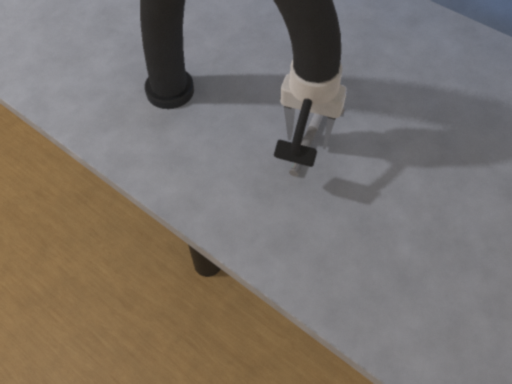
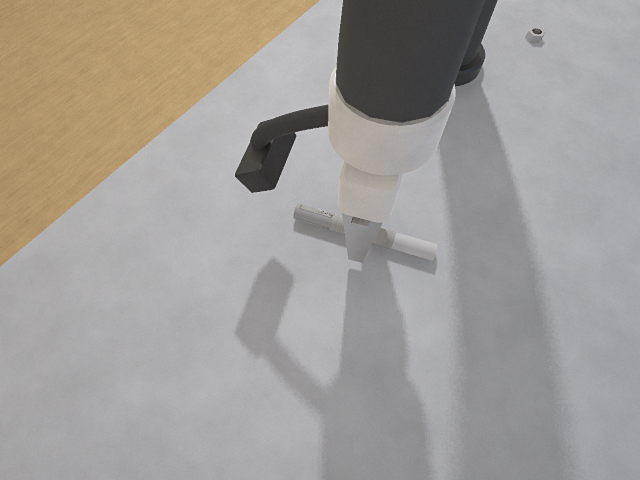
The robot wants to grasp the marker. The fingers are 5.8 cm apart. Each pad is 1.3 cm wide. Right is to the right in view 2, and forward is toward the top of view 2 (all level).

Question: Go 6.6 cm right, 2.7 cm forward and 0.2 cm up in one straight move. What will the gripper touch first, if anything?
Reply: The marker
